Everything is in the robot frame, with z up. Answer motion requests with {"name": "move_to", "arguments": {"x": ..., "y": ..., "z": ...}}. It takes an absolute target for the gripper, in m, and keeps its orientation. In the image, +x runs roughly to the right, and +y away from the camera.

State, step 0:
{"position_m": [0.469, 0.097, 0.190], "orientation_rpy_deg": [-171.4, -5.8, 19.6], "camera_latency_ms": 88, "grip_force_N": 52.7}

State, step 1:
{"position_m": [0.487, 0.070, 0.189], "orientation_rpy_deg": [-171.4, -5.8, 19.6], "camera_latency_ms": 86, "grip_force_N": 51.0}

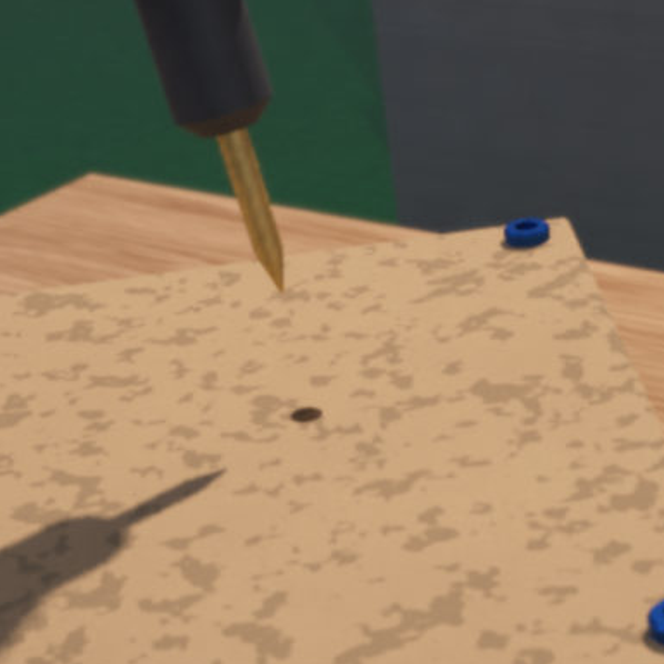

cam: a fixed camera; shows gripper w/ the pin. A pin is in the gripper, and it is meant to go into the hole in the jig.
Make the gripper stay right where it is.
{"name": "move_to", "arguments": {"x": 0.487, "y": 0.070, "z": 0.189}}

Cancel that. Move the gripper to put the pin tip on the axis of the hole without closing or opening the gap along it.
{"name": "move_to", "arguments": {"x": 0.488, "y": 0.070, "z": 0.189}}

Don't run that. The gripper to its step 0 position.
{"name": "move_to", "arguments": {"x": 0.469, "y": 0.097, "z": 0.190}}
